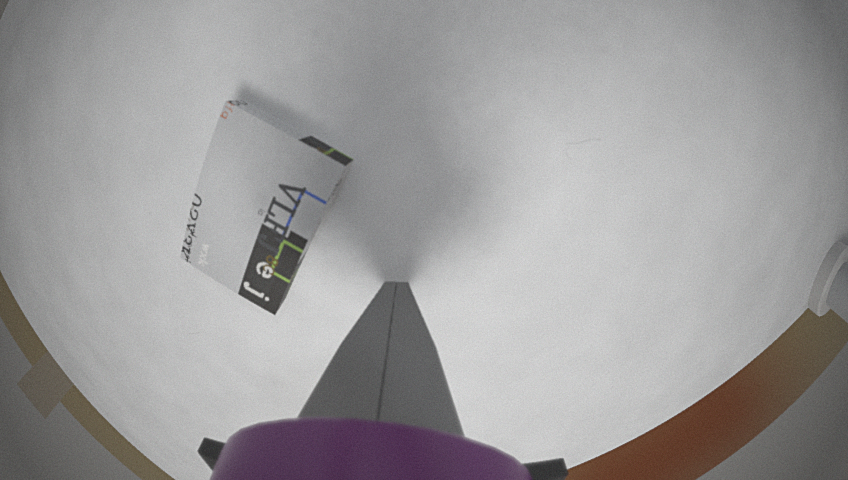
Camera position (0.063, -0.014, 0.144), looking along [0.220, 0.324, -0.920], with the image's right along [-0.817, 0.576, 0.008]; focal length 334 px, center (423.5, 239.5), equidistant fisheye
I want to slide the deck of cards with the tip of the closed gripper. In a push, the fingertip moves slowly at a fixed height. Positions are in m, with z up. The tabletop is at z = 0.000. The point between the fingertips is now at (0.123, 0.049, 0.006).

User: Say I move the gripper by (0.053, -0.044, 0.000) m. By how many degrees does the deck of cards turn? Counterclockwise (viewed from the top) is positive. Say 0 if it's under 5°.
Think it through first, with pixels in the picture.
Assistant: The push goes from (396, 290) to (265, 278).
In the picture, it goes mostly left.
The center of mass is at (254, 211).
The push's line passes below the center of mass.
Pushing left, below the center of mass, turns it clockwise.
Answer: -24

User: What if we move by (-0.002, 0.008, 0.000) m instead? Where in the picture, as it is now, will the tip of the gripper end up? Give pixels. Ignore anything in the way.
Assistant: (409, 299)

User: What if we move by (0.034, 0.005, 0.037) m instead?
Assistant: (338, 378)

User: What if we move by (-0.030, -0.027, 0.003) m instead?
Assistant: (415, 215)

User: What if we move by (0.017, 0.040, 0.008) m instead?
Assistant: (416, 365)
